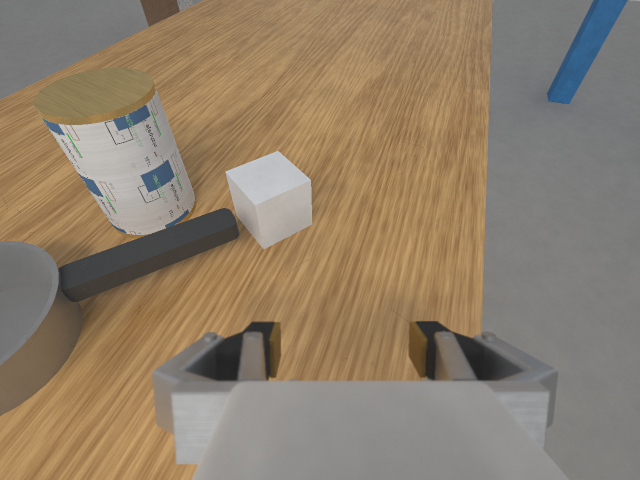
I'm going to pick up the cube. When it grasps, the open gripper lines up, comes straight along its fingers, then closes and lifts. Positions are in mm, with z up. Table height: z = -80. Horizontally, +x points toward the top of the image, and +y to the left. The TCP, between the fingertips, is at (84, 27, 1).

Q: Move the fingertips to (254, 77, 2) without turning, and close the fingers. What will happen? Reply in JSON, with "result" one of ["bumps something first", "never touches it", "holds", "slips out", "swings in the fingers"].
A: {"result": "never touches it"}

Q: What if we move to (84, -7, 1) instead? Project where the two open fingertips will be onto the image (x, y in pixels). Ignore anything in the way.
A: (362, 338) and (489, 338)

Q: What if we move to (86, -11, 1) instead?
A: (370, 335) and (497, 335)

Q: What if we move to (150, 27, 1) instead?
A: (290, 225) and (387, 225)

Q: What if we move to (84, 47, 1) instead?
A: (233, 338) and (361, 338)

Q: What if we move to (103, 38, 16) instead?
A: (254, 279) and (380, 279)

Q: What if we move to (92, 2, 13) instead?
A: (341, 308) and (472, 308)

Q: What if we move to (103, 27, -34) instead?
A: (289, 335) and (389, 335)

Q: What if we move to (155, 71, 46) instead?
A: (188, 149) and (304, 149)
